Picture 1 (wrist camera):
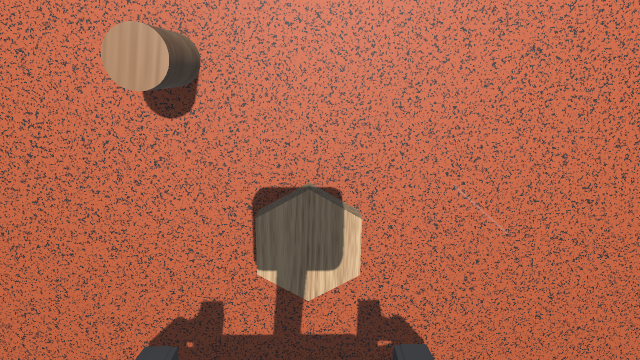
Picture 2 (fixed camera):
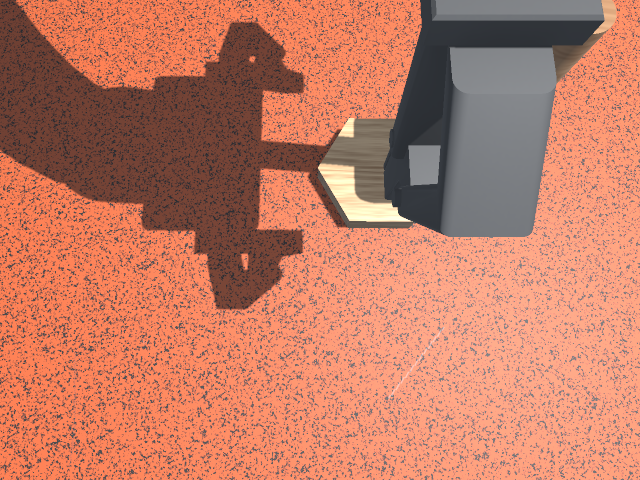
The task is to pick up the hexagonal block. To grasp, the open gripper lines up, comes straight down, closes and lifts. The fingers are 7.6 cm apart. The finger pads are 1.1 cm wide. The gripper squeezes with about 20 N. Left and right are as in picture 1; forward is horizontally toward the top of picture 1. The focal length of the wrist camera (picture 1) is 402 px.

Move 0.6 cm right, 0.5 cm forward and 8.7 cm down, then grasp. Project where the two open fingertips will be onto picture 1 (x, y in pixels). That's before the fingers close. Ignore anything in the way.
(239, 244) and (374, 244)

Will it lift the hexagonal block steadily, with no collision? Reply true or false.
true

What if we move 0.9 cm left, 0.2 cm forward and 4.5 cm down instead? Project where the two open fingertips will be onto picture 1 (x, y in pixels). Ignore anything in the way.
(191, 288) and (355, 287)

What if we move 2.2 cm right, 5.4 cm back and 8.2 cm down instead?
(269, 340) and (399, 339)

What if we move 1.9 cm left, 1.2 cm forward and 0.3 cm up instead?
(116, 335) and (339, 333)

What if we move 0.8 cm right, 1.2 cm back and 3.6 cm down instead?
(225, 327) and (394, 325)

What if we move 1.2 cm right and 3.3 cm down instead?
(231, 306) and (406, 304)
